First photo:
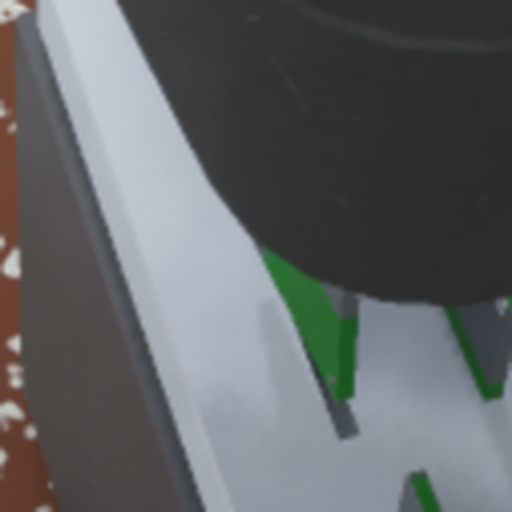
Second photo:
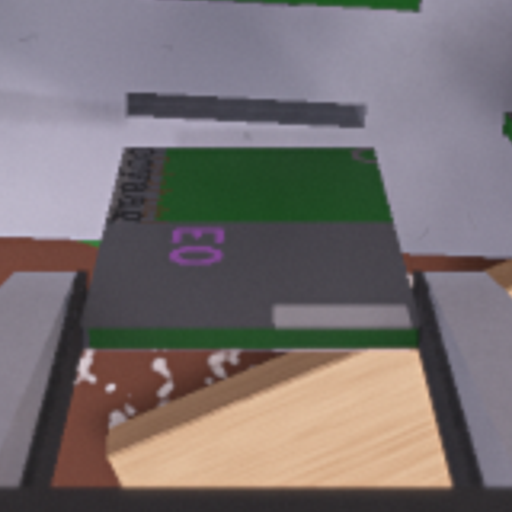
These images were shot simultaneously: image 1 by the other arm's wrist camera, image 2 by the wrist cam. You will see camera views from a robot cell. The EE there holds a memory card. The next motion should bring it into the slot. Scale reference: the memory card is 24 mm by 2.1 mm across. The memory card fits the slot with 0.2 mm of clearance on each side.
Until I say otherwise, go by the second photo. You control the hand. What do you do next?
Swing the memory card's tail end 4 deg right, pivoting on its leading end. Roll it 5 deg clockwise, as seen from its tail end. Move the memory card 0.7 mm right and 2.0 mm closer to the camera. Then slide it straight in.

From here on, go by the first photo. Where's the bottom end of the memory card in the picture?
(300, 315)

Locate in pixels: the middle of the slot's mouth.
(314, 344)

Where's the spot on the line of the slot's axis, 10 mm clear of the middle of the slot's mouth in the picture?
(321, 298)

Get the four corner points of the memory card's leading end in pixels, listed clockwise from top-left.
(249, 236), (266, 231), (354, 398), (336, 404)

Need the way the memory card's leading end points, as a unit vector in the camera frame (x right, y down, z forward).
[-0.01, 0.65, 0.76]

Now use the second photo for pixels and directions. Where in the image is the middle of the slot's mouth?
(246, 110)

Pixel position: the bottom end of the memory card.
(249, 155)

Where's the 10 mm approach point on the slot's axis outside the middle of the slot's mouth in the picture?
(254, 146)

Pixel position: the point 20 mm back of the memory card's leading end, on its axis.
(249, 256)

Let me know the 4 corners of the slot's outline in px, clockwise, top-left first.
(127, 91), (366, 104), (364, 128), (125, 116)

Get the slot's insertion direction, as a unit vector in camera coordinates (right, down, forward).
[-0.07, -0.24, 0.97]

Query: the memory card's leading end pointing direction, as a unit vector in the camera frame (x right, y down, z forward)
[0.00, -0.27, 0.96]

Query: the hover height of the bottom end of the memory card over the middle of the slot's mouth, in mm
7.1

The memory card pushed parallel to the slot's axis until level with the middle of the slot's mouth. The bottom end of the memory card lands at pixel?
(243, 130)

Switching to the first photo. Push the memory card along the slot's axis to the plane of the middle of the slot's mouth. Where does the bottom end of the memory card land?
(295, 348)
